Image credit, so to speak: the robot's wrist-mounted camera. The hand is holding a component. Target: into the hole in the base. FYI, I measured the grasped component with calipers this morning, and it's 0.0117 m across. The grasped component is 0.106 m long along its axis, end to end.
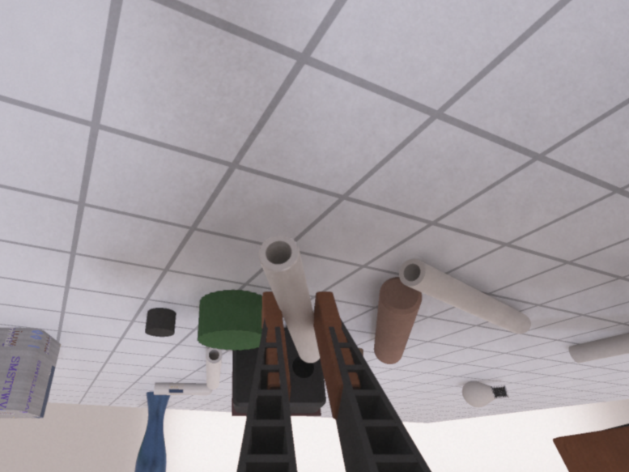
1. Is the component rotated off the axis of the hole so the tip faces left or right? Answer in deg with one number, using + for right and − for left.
+13
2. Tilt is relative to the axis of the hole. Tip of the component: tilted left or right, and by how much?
Right by 13°
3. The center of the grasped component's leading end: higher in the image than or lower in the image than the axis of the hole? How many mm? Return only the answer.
Higher, 1 mm
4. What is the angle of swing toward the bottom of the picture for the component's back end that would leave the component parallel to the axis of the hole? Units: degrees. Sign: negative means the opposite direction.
+1
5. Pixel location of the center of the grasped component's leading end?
(310,350)
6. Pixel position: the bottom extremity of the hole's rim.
(304,378)
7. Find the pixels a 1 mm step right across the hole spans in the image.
1.8
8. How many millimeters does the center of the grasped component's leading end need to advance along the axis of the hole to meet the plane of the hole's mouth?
Hard to tell from nearly end-on: roughly 25 to 50 mm. A look from the side would help.
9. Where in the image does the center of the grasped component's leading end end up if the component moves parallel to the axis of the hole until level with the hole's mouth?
(302,365)
